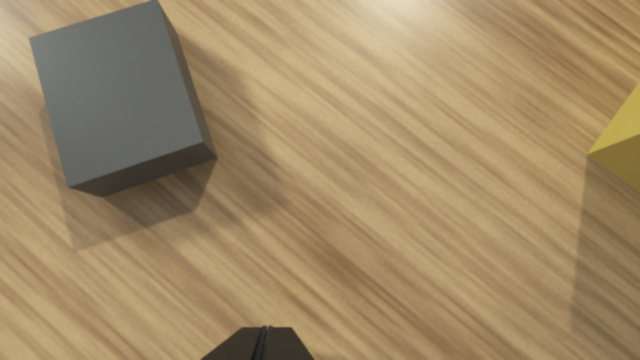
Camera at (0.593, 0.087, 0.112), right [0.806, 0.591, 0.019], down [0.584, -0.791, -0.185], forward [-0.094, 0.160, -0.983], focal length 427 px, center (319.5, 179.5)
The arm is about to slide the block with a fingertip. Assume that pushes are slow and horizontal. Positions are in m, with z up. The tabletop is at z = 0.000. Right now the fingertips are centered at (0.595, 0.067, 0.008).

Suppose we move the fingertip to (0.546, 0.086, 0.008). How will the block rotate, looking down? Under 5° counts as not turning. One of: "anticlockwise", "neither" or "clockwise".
neither
